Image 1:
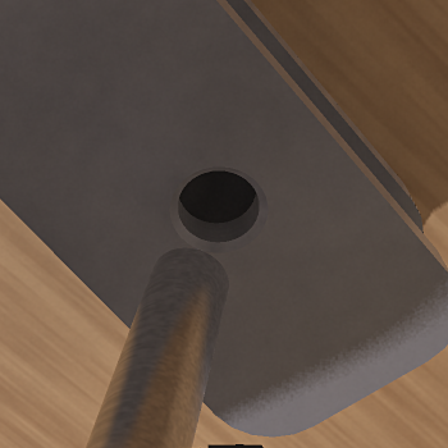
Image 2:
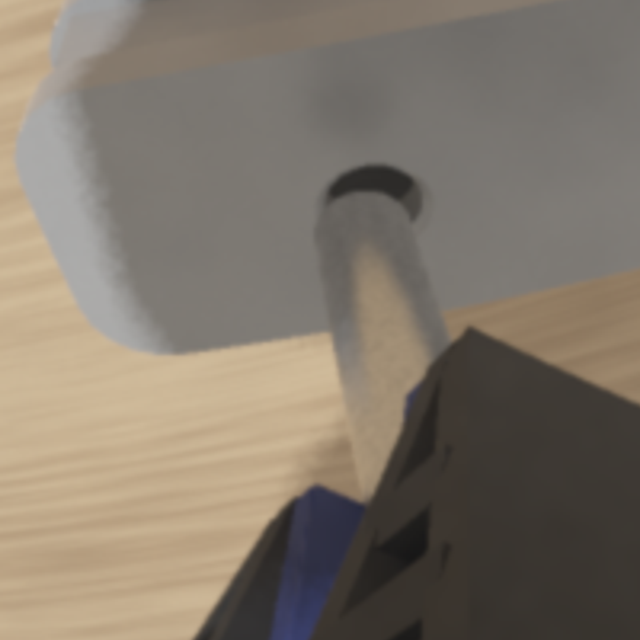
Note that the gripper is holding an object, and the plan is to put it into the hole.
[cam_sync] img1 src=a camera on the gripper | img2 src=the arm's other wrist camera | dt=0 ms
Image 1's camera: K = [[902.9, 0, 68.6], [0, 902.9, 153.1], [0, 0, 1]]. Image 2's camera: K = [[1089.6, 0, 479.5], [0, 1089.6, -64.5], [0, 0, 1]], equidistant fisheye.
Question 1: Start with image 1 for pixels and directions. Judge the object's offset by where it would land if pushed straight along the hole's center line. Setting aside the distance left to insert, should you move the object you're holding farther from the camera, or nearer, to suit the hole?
Nearer
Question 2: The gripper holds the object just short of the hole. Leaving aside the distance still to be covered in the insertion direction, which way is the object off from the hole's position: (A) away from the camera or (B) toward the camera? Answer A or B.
A
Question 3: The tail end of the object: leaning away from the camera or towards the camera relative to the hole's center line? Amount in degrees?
away, 1°
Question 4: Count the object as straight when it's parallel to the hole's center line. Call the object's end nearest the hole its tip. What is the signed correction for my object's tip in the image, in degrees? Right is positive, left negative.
-10°
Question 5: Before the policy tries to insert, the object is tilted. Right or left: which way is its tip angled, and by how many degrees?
Right, 10 degrees
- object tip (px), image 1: (189, 281)
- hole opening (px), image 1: (218, 210)
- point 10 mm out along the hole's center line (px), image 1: (222, 263)
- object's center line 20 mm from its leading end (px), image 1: (144, 431)
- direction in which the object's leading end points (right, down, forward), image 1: [0.28, -0.43, 0.86]
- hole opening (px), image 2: (374, 209)
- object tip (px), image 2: (362, 234)
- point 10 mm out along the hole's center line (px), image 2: (386, 295)
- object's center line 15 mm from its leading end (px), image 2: (395, 359)
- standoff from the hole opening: 8 mm
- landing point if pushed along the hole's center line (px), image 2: (355, 170)
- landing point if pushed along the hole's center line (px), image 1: (189, 239)
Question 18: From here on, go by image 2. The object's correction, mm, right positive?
1 mm
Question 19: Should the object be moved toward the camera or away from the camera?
away from the camera
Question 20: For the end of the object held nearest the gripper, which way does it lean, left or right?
right
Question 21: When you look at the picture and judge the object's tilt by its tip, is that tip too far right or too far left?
The tip is too far left.
